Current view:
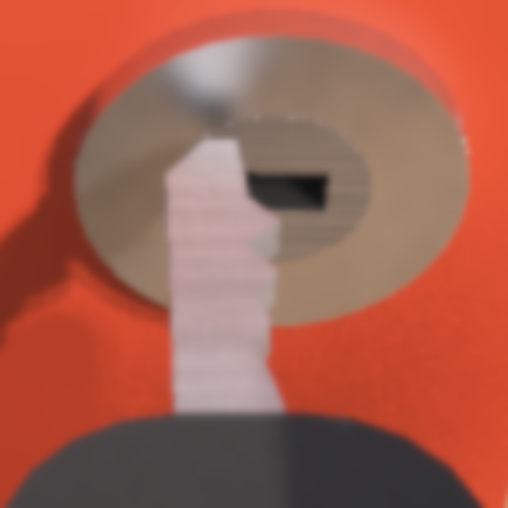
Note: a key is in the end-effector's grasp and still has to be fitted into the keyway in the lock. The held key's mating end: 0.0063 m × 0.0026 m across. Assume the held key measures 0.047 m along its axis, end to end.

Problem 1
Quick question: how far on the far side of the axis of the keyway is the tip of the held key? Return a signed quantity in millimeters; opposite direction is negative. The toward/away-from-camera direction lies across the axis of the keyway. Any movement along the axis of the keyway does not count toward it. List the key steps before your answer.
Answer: Tip at (218, 157), keyway at (271, 191)
Gap along the axis ≈ 2.1 mm
Pushed straight in, it lands at (218, 133)
Its miss has a component of 59.6 px nearer to the camera
Scale that way ≈ 12.3 px/mm
Offset = 59.6 / 12.3 = 4.8 mm
Final answer: -4.8
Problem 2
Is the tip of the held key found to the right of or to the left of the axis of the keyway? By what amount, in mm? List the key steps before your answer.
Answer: Tip at (218, 157), keyway at (271, 191)
Gap along the axis ≈ 2.1 mm
Pushed straight in, it lands at (218, 133)
Its miss has a component of 51.6 px to the left
Scale that way ≈ 16.49 px/mm
Offset = 51.6 / 16.49 = 3.1 mm
Final answer: left, 3.1 mm
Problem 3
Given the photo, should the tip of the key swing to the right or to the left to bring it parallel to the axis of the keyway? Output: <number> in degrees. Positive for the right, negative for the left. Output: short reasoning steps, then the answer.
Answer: Tip at (218, 157)
20 mm back along its center line: (234, 405)
If it were straight, that would be at (223, 411)
The difference has a component of 10.8 px to the right
At about 19.09 px/mm, that's 10.8 / 19.09 = 0.6 mm
Its tail end leans asin(0.6 / 20) = 2° that way, so its tip points to the left
Final answer: 2
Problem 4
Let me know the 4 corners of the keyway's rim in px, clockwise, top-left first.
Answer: (216, 171), (329, 173), (325, 210), (214, 208)
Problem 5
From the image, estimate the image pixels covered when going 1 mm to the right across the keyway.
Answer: 16.3
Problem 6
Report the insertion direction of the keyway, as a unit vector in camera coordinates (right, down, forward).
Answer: [0.00, -0.72, 0.69]
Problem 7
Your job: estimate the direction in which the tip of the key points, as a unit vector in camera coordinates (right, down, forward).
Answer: [-0.03, -0.71, 0.71]
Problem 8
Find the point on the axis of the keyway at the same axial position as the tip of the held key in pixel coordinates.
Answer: (272, 214)
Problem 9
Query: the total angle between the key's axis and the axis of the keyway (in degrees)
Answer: 2°
